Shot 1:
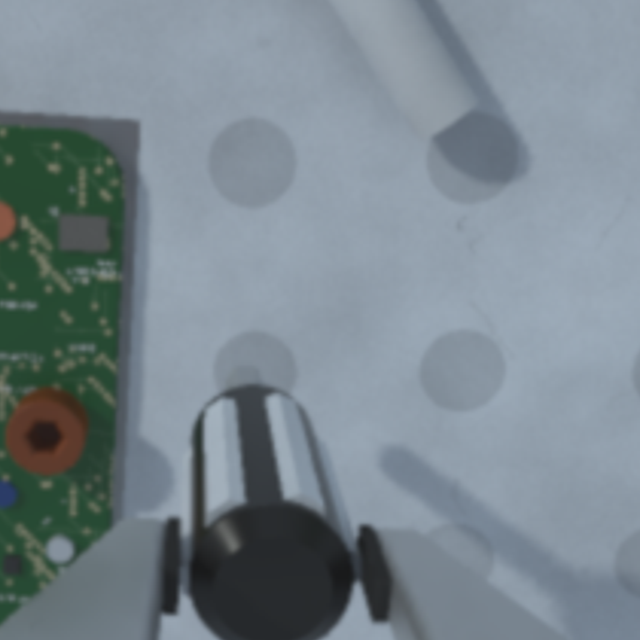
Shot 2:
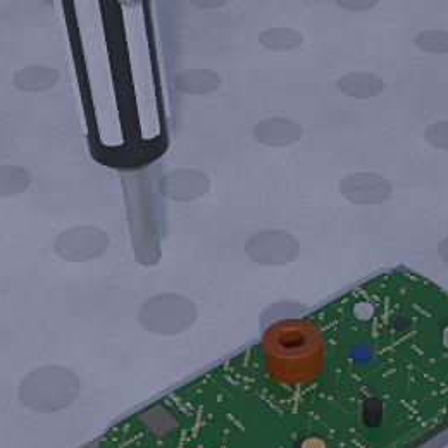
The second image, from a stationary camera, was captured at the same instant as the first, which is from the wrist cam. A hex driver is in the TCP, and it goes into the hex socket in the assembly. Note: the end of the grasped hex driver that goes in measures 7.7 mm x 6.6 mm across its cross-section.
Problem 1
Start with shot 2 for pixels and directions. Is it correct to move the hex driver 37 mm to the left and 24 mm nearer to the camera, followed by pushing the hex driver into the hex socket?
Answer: No. That move goes the wrong way. Shift the hex driver 37 mm to the right and 24 mm nearer to the camera. Then slide it straight in.
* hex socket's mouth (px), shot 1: [44, 438]
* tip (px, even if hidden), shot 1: [244, 381]
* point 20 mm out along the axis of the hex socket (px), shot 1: [32, 472]
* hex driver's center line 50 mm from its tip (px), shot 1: [256, 472]
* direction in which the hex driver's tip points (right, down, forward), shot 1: [0.01, -0.34, 0.94]
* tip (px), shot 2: [148, 259]
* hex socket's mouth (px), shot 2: [291, 337]
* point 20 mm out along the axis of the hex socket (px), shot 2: [289, 281]
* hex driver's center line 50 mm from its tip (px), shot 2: [121, 98]
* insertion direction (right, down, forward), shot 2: [0.06, 0.68, 0.73]
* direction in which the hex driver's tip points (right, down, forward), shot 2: [0.06, 0.68, 0.73]
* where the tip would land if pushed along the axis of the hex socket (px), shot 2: [155, 296]
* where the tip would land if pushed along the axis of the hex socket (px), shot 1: [242, 363]
